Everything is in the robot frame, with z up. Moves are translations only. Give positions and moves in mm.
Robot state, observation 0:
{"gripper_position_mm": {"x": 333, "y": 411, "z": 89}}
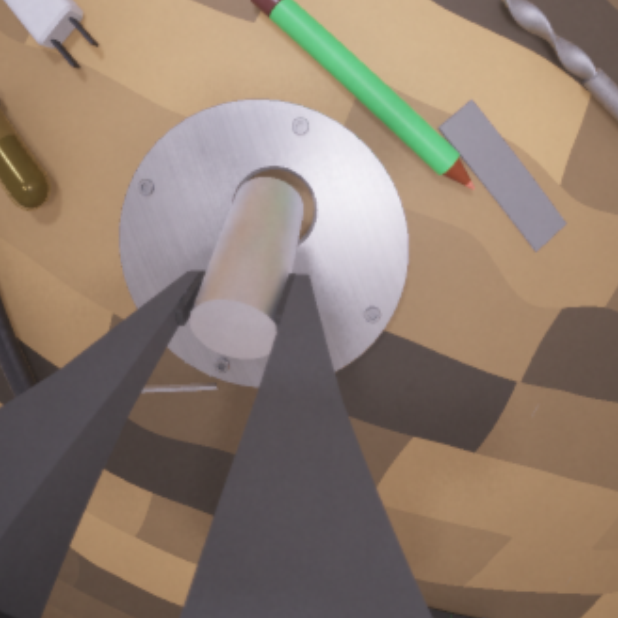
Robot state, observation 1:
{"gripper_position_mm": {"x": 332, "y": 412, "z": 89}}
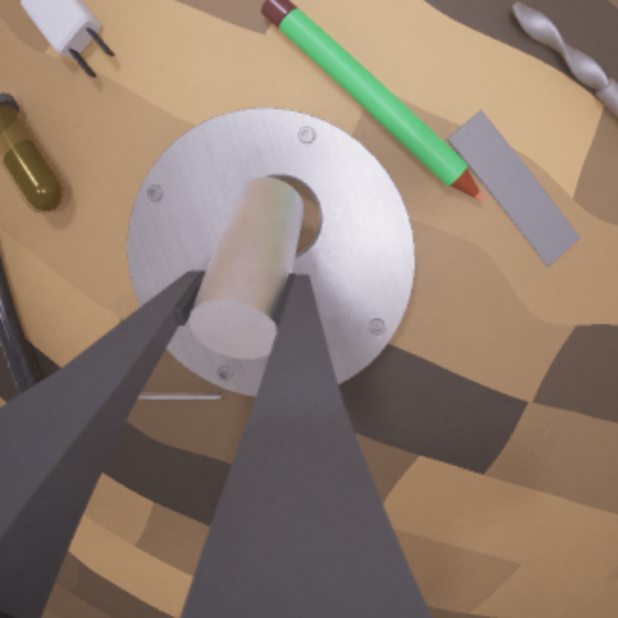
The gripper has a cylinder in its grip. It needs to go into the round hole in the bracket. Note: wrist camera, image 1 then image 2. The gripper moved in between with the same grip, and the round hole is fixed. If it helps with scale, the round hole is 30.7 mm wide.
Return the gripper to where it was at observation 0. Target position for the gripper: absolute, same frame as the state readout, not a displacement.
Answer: {"x": 333, "y": 411, "z": 89}
